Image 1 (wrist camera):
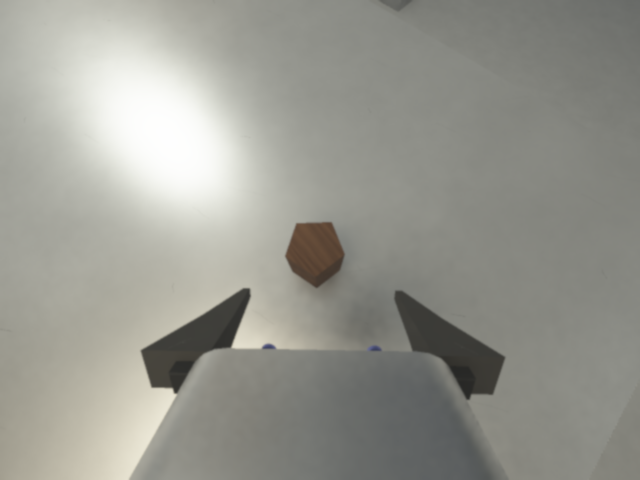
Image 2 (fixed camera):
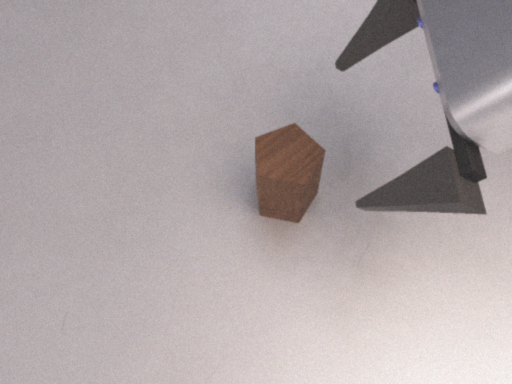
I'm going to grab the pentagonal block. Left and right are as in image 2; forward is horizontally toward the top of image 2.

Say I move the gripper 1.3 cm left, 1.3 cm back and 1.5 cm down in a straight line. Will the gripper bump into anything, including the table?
No
